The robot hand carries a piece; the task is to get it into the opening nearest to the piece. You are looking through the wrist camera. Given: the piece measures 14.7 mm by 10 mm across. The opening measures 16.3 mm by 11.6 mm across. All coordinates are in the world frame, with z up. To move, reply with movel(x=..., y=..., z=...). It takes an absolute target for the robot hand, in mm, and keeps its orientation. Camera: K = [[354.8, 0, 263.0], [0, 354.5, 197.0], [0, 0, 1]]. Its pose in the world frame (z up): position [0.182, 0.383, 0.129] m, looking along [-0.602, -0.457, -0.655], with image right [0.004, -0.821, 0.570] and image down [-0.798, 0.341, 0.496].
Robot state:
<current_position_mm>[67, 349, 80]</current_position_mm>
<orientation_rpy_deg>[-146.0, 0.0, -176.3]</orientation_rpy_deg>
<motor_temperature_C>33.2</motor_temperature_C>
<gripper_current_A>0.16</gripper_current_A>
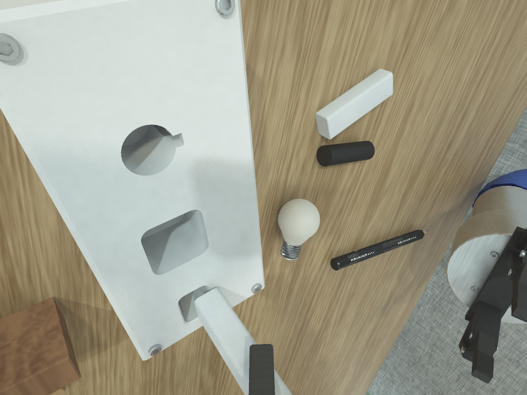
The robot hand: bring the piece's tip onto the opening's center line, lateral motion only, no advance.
movel(x=67, y=353, z=80)

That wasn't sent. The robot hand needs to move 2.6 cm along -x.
movel(x=41, y=349, z=80)
